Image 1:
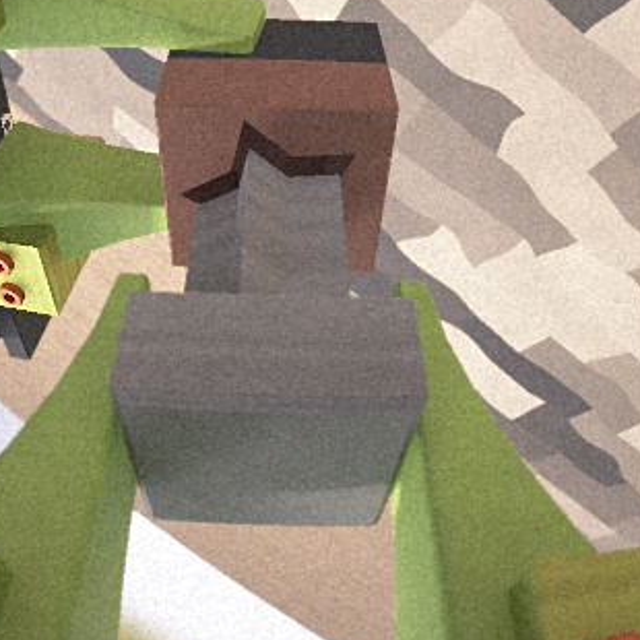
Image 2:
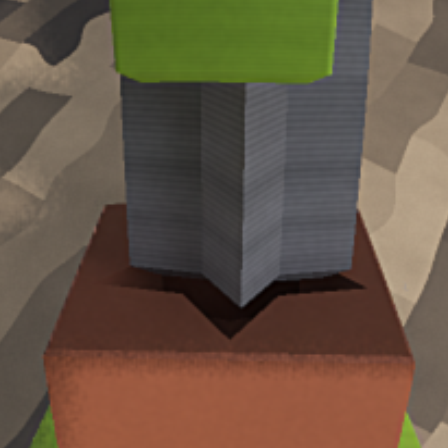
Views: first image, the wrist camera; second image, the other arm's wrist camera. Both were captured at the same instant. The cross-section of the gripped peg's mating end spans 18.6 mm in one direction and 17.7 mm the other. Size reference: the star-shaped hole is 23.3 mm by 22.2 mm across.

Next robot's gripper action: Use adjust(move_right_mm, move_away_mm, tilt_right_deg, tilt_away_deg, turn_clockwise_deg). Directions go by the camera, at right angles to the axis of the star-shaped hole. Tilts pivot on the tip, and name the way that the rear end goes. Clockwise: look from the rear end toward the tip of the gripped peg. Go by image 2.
adjust(-0.8, 0.1, 0, 0, 0)
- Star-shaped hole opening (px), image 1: (274, 196)
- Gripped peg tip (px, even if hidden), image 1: (273, 202)
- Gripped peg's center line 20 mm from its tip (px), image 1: (270, 324)
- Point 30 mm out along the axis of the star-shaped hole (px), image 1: (268, 397)
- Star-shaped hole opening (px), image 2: (231, 264)
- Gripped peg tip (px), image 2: (240, 263)
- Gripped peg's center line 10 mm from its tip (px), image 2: (242, 155)
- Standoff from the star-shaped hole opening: 0.2 mm
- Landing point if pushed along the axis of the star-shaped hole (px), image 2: (240, 264)
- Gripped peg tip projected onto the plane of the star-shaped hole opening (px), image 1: (273, 201)
